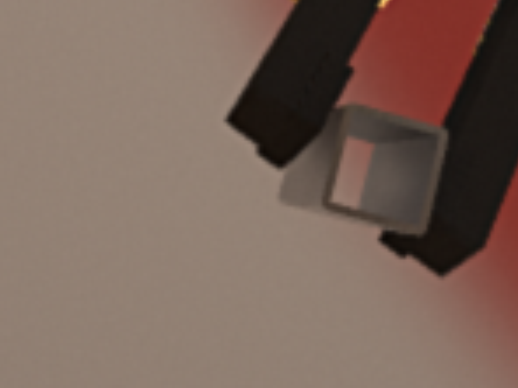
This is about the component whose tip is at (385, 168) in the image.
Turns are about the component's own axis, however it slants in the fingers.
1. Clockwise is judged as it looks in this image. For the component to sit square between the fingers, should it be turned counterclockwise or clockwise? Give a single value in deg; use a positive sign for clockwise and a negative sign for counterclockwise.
20
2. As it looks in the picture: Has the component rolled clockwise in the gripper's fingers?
no
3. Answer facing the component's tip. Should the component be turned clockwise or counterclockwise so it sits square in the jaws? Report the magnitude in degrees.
20 degrees clockwise
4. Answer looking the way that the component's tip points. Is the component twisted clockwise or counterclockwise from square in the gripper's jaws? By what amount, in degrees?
20 degrees clockwise
